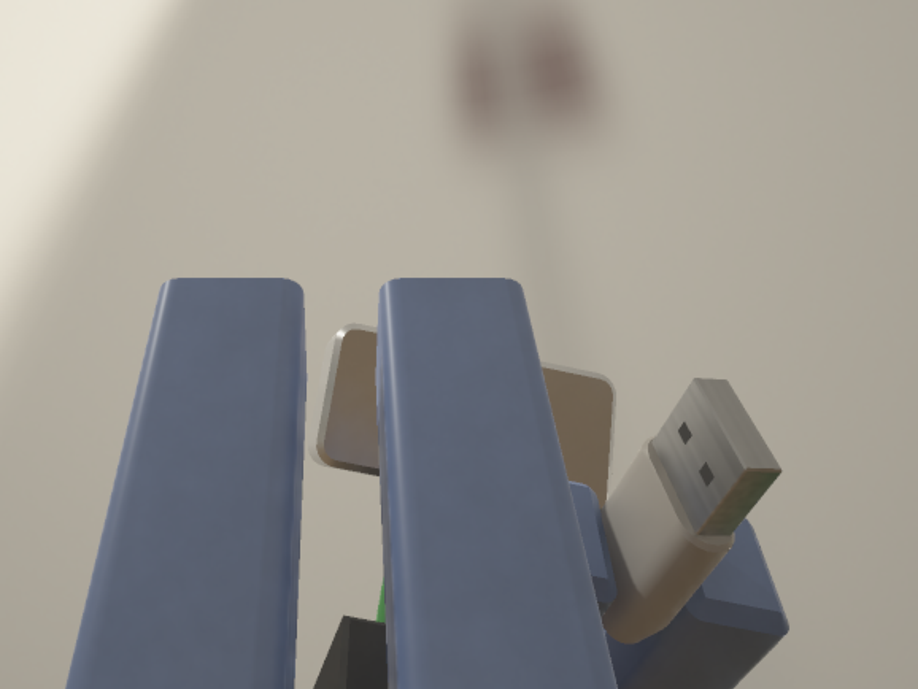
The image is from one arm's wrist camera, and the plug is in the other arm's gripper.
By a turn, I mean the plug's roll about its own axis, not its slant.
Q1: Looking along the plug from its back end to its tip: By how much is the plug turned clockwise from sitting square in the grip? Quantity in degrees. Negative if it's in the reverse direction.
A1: 11
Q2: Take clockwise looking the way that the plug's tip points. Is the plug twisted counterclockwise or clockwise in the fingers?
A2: clockwise
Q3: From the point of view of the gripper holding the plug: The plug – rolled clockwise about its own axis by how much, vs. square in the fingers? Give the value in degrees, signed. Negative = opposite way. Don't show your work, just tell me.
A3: 11
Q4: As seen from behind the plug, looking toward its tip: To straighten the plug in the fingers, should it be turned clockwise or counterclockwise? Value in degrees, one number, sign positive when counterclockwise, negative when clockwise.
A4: 11
